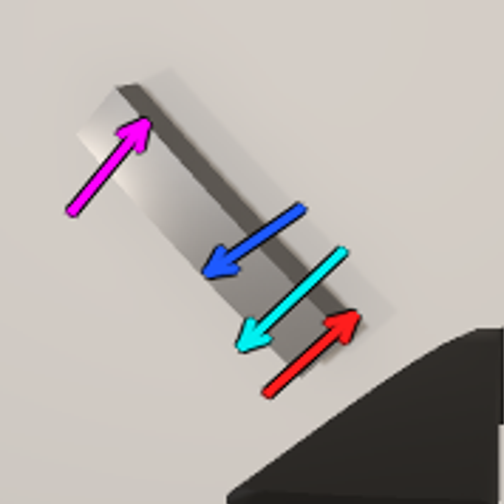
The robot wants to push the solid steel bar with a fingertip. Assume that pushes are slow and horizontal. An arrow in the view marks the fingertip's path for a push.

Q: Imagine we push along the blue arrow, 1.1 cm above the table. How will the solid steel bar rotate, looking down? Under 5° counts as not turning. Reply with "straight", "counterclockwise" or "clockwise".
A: clockwise
